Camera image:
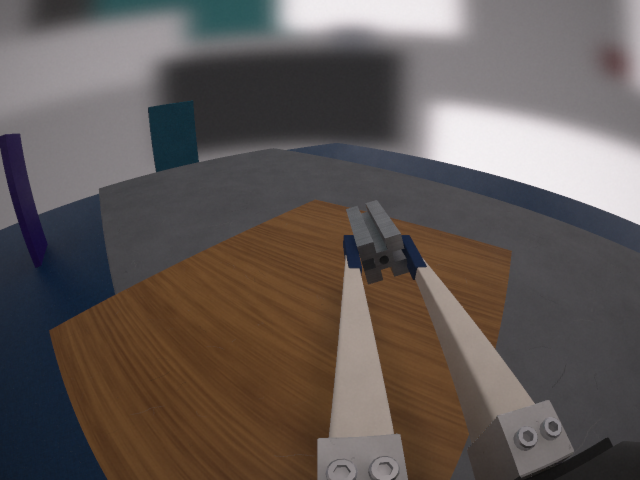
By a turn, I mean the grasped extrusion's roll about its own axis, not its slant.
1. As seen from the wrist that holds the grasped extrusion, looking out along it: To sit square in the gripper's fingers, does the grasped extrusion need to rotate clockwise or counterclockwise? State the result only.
clockwise
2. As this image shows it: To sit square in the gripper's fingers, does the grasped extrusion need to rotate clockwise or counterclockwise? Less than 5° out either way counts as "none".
clockwise
